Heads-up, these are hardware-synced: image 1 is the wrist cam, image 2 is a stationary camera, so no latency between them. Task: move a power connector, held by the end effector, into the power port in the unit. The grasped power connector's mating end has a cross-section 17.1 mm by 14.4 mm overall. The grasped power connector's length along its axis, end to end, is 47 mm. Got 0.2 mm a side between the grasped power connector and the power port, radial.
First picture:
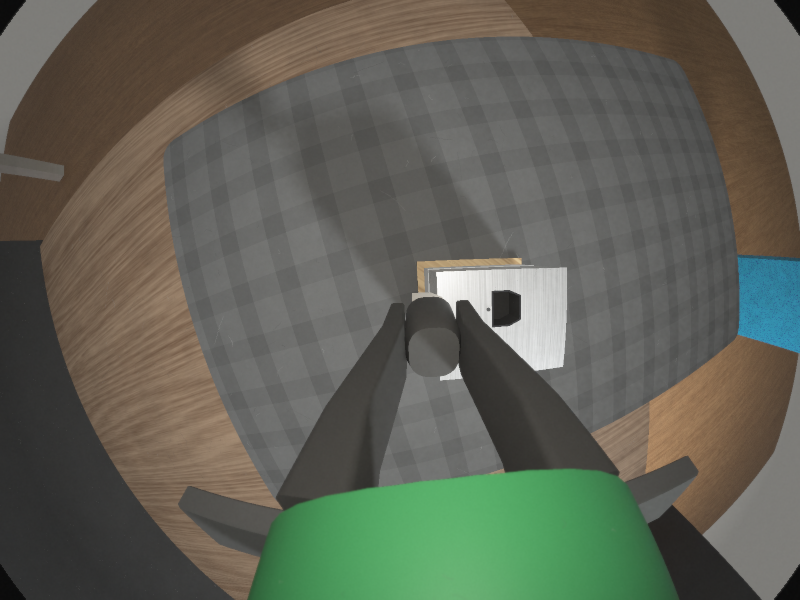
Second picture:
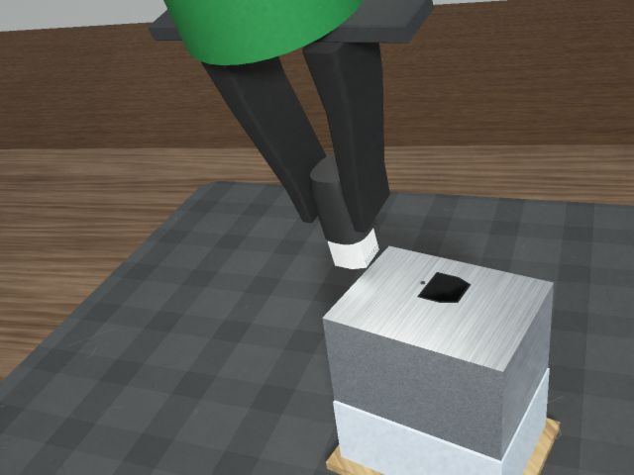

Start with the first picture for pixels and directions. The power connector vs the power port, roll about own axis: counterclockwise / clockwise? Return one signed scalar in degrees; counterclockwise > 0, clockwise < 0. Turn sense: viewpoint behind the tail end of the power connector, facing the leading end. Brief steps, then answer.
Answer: Across its leading end, its midline runs from (413,309) to (442,308)
Matched to the power port, that would run from (413,309) to (442,308)
So it's rolled about 0°
Answer: 0
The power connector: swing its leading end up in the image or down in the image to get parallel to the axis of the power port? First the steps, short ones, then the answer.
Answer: Leading end at (427,308)
30 mm back along its center line: (431,333)
If it were straight, that would be at (434,320)
The difference has a component of 12.9 px down in the image
At about 2.47 px/mm, that's 12.9 / 2.47 = 5.2 mm
Its tail end leans asin(5.2 / 30) = 10° that way, so its leading end points up in the image
Answer: Down
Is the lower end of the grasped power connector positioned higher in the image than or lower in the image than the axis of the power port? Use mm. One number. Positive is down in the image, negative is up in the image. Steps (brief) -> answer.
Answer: Leading end at (427,308), power port at (506,308)
Gap along the axis ≈ 3.9 mm
Pushed straight in, it lands at (427,307)
Its miss has a component of 0.9 px up in the image
Scale that way ≈ 1.93 px/mm
Offset = 0.9 / 1.93 = 0.5 mm
Answer: -0.5
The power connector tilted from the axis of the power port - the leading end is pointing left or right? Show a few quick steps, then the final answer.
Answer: Leading end at (427,308)
30 mm back along its center line: (431,333)
If it were straight, that would be at (434,320)
The difference has a component of 2.4 px left
At about 2.52 px/mm, that's 2.4 / 2.52 = 1.0 mm
Its tail end leans asin(1.0 / 30) = 2° that way, so its leading end points right
Answer: Right
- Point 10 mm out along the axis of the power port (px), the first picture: (513,311)
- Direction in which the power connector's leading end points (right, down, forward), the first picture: [0.04, -0.30, 0.95]
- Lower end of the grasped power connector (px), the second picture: (358,256)
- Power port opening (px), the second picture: (445,288)
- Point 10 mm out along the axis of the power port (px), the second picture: (444,268)
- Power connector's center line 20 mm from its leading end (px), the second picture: (348,220)
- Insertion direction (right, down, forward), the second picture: [0.12, 0.85, 0.51]
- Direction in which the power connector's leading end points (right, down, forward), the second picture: [0.24, 0.76, 0.60]
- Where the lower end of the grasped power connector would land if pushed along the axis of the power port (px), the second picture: (359,263)
